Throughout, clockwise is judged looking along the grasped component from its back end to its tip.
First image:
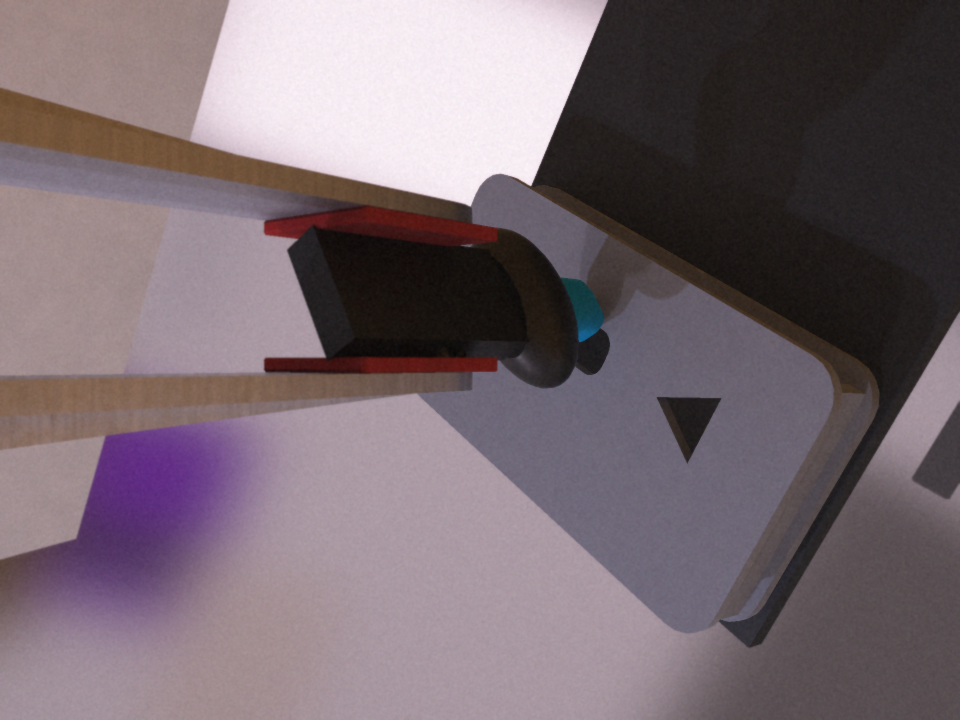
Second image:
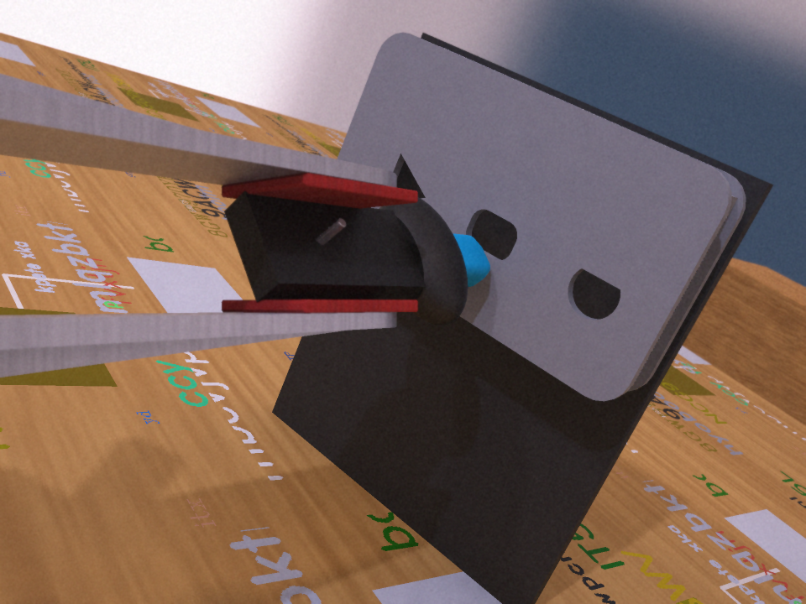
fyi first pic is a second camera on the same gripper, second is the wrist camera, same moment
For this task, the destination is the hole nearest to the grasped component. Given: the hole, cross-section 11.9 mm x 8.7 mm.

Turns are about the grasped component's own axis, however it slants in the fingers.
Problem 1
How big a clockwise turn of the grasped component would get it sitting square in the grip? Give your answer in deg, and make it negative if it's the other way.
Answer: +29
